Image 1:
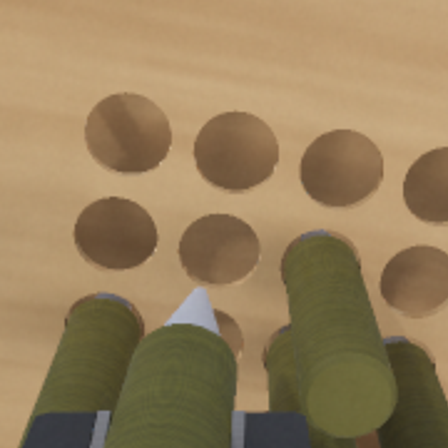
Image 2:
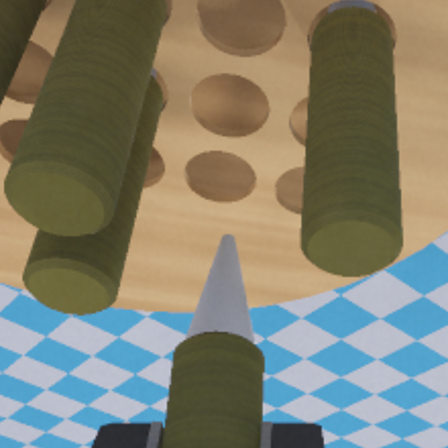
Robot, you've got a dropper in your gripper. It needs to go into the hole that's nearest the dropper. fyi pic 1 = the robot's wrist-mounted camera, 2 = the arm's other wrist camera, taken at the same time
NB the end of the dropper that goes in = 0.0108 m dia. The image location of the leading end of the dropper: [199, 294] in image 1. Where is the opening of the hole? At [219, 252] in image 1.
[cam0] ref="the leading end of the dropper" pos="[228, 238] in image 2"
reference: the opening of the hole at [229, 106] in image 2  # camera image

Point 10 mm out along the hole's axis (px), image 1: [218, 274]
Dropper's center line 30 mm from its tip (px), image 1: [177, 404]
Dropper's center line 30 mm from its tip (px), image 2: [215, 405]
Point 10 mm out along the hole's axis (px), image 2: [223, 145]
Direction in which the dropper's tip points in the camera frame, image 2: [0.00, -0.81, 0.59]
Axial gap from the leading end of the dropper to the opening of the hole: 27.0 mm
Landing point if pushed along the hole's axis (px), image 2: [243, 126]
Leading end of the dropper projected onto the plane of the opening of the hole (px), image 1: [206, 228]

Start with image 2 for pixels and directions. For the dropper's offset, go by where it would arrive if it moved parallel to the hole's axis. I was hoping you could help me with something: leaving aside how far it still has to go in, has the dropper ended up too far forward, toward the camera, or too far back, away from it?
back

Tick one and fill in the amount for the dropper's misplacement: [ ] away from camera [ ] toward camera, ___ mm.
Away from camera, 4.0 mm

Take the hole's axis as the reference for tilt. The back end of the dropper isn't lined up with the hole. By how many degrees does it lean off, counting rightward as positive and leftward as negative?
+2°

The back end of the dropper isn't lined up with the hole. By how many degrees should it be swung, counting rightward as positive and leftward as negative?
-2°
